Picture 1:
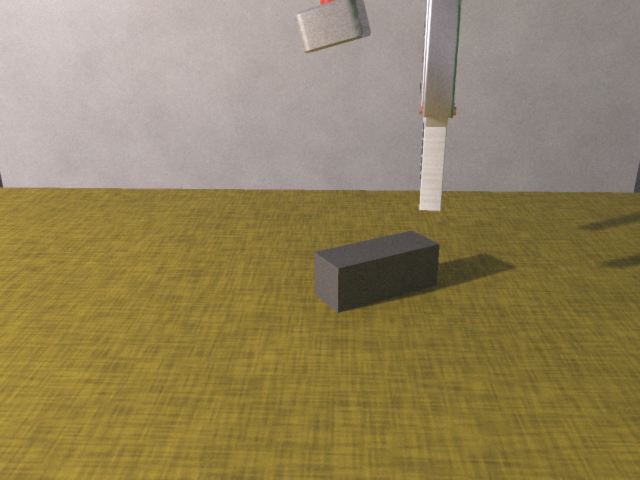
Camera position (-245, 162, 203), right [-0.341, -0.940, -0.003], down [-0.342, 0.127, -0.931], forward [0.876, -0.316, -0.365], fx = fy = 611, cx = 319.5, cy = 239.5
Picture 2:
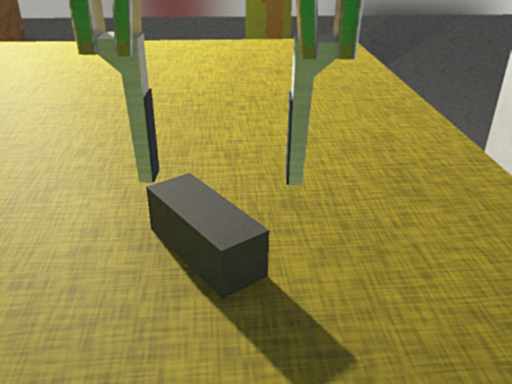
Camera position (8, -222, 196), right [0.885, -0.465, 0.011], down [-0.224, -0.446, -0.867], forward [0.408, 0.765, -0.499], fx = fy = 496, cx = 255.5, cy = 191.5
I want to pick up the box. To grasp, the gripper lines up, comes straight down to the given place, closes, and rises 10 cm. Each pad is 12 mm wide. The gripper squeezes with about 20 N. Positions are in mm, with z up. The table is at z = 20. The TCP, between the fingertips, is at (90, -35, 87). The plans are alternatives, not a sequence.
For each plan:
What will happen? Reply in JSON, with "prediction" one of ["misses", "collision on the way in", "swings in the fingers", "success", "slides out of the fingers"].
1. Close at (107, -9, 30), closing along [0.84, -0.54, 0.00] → {"prediction": "collision on the way in"}
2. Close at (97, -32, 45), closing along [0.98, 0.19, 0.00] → {"prediction": "success"}
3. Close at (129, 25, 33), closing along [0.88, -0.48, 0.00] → {"prediction": "collision on the way in"}
